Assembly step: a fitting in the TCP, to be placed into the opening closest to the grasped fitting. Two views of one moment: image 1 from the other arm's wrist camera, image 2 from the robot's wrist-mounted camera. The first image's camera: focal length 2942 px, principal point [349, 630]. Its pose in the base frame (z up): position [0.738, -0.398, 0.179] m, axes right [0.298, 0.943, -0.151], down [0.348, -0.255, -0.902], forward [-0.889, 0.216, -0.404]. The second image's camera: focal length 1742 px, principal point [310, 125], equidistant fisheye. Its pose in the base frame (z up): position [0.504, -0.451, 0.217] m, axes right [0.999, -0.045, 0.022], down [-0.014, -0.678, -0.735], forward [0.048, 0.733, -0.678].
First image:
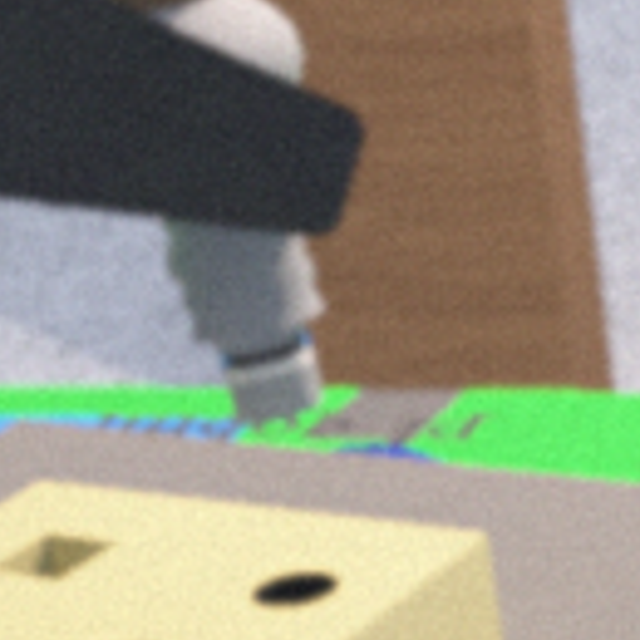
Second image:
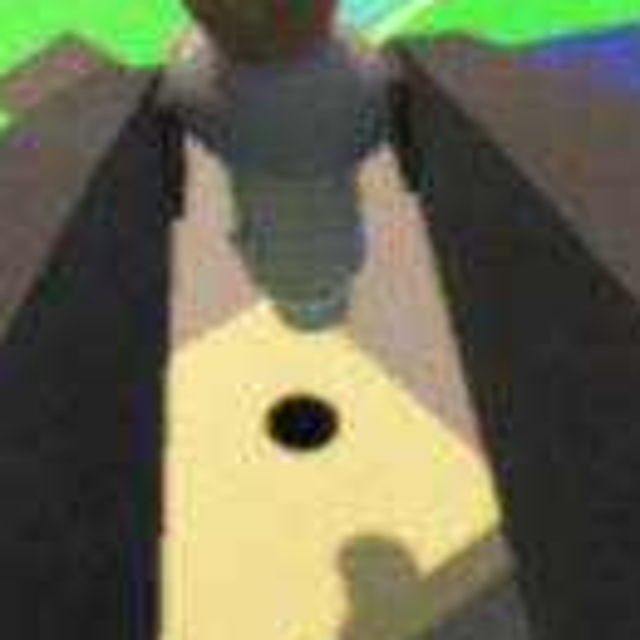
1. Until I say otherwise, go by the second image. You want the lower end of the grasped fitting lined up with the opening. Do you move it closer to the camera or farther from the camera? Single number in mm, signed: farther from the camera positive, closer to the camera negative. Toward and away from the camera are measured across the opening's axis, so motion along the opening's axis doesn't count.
-1.2
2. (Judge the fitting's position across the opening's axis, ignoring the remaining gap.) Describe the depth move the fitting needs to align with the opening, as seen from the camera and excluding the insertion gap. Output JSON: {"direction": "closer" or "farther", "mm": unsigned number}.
{"direction": "closer", "mm": 1.2}
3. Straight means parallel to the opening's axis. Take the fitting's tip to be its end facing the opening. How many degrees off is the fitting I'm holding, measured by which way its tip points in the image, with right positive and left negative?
6.7°
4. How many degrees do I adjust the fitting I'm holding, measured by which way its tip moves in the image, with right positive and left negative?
-6.7°
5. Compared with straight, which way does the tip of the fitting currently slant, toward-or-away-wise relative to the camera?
Away from the camera
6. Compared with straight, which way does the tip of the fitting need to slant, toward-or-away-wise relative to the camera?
Toward the camera
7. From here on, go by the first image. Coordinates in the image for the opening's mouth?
[295, 589]
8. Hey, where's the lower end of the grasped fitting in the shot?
[280, 411]
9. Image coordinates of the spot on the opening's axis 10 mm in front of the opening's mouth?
[276, 481]
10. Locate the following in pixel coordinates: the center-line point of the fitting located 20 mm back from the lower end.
[218, 178]
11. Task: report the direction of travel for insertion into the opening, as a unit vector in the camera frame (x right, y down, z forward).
[0.15, 0.90, 0.40]
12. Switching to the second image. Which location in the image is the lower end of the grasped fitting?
[312, 303]
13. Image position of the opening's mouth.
[302, 423]
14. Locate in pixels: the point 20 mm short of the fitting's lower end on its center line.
[289, 156]
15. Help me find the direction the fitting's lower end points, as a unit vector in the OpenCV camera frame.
[0.10, 0.69, 0.72]
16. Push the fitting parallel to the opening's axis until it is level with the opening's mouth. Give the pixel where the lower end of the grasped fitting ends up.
[308, 413]
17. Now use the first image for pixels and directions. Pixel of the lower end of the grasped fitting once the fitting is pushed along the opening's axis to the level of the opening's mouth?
[310, 588]
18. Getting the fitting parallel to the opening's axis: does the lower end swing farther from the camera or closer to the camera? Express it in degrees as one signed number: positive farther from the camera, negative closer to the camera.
6.1
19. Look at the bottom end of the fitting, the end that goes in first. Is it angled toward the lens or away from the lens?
toward
